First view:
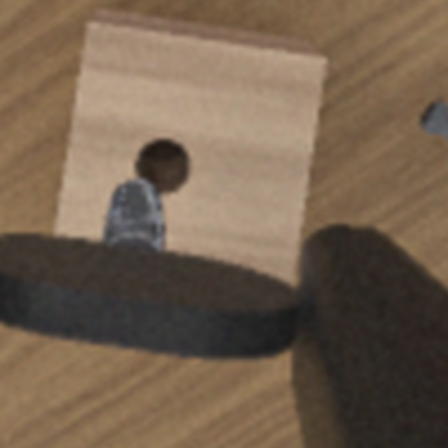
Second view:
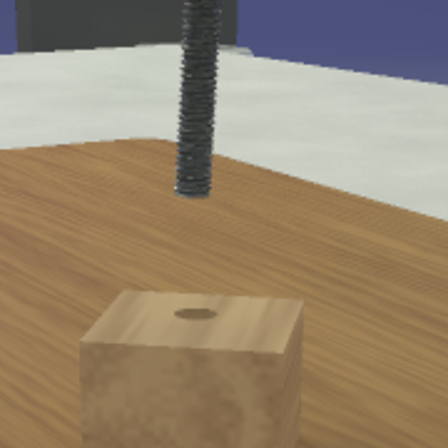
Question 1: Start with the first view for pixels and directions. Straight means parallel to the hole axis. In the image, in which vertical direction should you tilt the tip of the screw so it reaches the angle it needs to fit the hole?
Up
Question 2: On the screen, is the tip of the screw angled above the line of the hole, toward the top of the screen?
No
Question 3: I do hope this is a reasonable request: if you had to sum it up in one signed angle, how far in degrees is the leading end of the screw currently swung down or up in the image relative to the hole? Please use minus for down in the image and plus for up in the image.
-3°
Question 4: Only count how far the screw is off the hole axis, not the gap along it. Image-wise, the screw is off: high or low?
Low
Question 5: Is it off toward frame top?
No
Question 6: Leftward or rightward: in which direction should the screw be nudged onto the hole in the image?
Rightward
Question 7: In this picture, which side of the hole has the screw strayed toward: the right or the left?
It has strayed toward the left.
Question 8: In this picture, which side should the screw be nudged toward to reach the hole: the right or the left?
It should be nudged toward the right.
